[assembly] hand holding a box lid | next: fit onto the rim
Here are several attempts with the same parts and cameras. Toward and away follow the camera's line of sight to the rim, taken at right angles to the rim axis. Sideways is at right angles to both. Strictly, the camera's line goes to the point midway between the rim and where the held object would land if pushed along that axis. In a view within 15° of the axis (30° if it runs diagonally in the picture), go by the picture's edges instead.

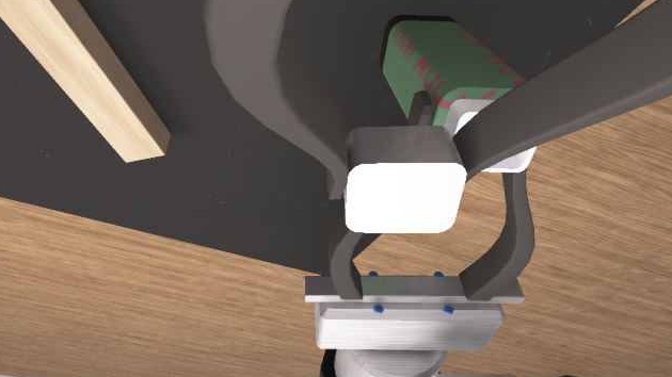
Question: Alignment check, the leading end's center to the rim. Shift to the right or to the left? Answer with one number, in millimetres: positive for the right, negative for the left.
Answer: +26.0
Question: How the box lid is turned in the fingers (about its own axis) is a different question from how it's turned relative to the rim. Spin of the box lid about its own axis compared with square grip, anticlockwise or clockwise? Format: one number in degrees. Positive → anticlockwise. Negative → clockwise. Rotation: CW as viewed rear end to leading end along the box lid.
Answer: 0
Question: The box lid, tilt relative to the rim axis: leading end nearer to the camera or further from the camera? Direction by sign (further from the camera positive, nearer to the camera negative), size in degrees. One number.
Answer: 0
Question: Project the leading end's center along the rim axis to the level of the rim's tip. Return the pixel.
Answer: [388, 145]

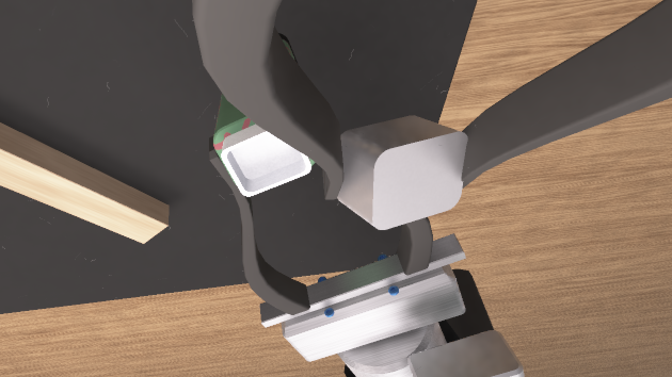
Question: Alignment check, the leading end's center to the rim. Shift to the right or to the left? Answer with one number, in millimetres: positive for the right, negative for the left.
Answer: -33.7
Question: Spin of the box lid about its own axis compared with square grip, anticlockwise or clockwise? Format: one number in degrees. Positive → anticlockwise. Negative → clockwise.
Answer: +1
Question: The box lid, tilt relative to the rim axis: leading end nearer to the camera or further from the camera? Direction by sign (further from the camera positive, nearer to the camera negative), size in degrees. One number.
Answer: +2
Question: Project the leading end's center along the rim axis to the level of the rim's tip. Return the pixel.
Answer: [369, 139]

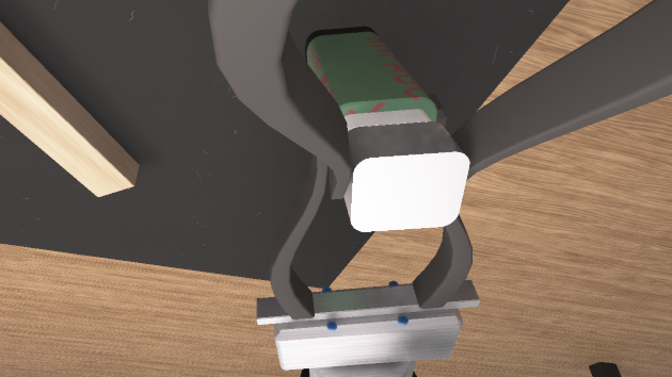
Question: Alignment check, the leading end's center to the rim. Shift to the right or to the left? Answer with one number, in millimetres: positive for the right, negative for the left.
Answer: 0.0
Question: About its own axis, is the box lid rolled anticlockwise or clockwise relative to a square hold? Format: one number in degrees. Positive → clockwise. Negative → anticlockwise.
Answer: 0
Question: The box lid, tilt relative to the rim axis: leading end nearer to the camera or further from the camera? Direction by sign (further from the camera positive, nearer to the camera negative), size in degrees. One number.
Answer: 0
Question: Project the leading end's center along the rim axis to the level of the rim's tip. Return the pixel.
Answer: [388, 155]

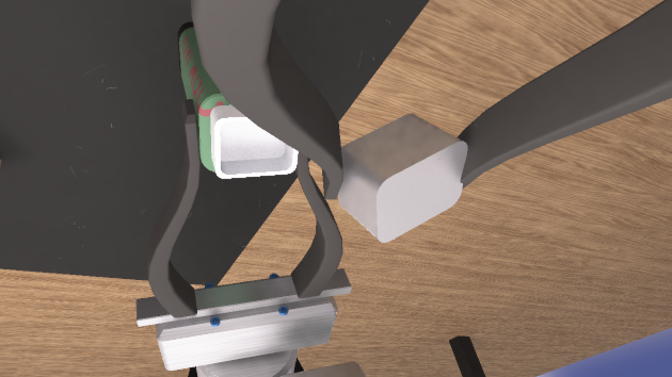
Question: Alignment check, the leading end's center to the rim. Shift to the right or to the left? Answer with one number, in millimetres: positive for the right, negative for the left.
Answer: -26.8
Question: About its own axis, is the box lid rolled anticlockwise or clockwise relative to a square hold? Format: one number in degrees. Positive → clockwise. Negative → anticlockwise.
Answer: -8
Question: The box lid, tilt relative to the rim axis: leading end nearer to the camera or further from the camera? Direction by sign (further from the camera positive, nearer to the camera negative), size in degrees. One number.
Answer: -9
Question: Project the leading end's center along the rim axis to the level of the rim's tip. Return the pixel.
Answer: [359, 142]

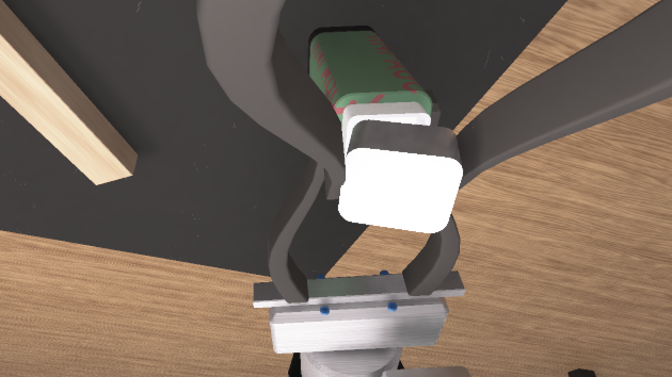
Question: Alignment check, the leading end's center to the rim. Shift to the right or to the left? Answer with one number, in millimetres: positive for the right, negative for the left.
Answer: -1.1
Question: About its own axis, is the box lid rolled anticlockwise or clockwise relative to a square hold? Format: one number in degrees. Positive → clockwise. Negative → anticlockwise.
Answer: +5
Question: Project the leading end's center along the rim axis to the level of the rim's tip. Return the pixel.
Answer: [387, 138]

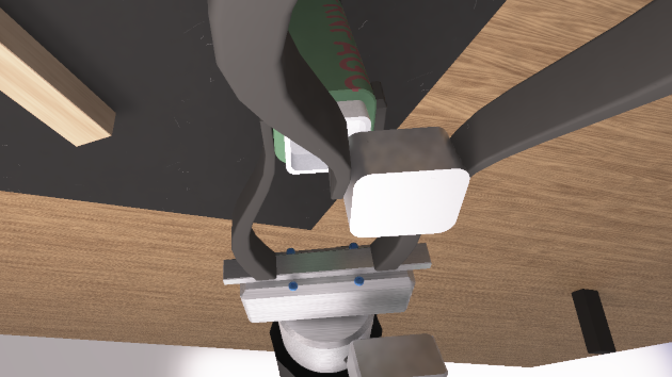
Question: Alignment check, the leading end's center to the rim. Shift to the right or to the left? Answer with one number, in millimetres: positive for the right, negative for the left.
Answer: -17.1
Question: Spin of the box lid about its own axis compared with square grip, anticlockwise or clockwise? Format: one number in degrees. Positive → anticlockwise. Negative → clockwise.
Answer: 0
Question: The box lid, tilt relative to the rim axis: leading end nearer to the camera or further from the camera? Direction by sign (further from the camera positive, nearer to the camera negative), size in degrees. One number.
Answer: 0
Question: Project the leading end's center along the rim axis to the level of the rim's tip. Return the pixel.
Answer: [384, 141]

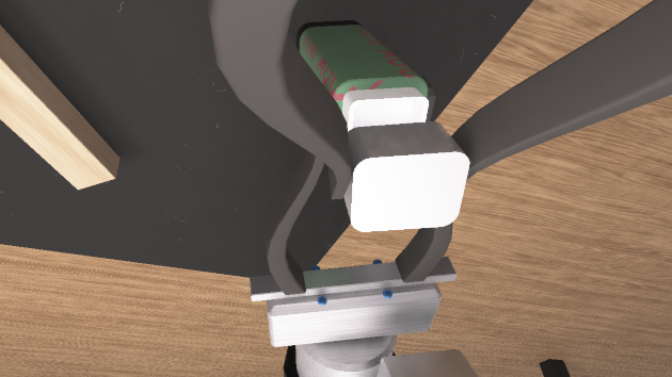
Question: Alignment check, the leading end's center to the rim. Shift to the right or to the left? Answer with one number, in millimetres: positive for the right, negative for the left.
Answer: +5.0
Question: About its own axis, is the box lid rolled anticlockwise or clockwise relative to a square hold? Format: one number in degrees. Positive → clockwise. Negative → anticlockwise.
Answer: 0
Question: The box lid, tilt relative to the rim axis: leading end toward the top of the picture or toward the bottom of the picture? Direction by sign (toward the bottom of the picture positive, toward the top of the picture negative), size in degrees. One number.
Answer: -1
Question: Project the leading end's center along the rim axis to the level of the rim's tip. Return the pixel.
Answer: [371, 130]

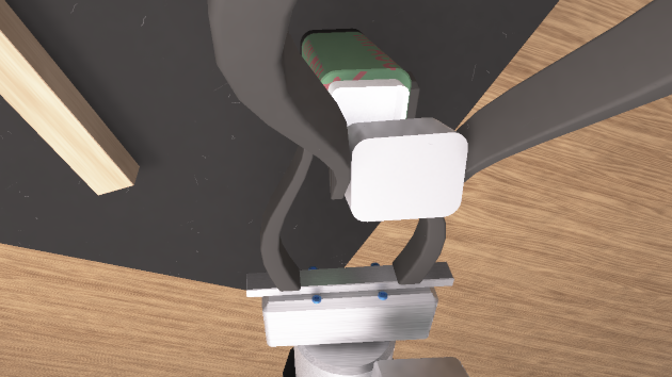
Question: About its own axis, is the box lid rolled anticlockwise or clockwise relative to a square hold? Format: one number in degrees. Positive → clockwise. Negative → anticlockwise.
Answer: 0
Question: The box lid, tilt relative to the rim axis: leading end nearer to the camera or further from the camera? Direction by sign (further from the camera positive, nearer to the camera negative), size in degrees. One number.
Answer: +6
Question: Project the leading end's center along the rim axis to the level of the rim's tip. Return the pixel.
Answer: [370, 126]
